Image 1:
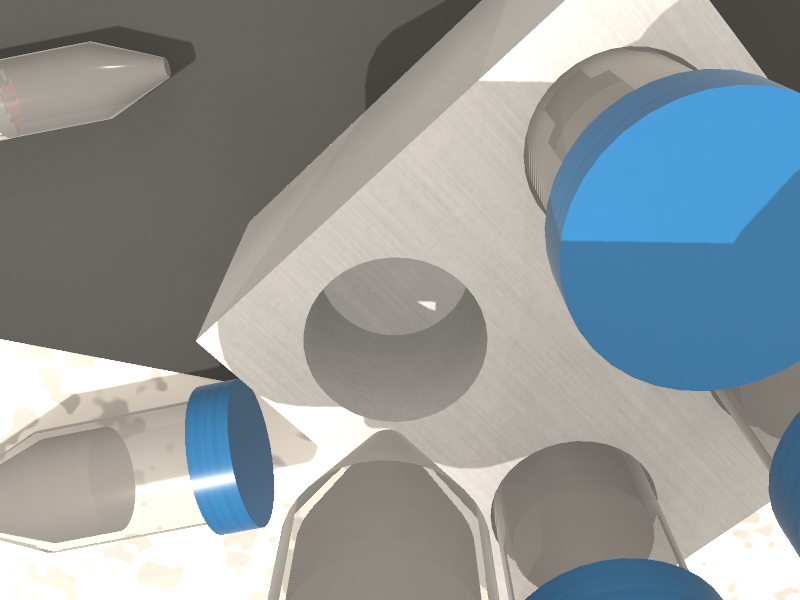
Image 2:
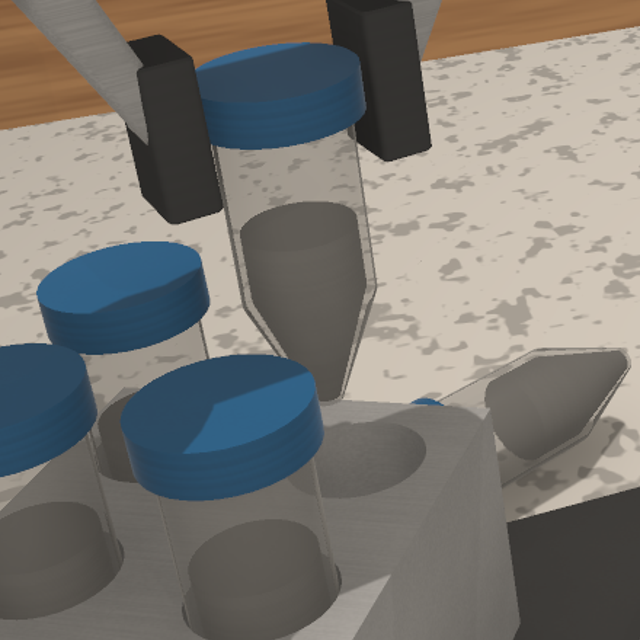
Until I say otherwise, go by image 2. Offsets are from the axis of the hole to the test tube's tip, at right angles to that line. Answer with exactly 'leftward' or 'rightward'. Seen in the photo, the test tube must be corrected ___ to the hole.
rightward
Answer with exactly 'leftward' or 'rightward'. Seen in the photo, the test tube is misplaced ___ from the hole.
leftward
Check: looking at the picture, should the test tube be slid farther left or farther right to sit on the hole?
Farther right
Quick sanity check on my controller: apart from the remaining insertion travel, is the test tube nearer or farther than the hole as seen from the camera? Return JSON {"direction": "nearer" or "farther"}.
{"direction": "farther"}
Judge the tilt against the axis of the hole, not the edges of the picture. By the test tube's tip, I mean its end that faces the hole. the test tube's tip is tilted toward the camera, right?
no
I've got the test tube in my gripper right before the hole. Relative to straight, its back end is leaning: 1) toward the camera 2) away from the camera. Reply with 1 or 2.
1
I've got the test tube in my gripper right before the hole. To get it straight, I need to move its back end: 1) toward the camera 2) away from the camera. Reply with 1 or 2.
2
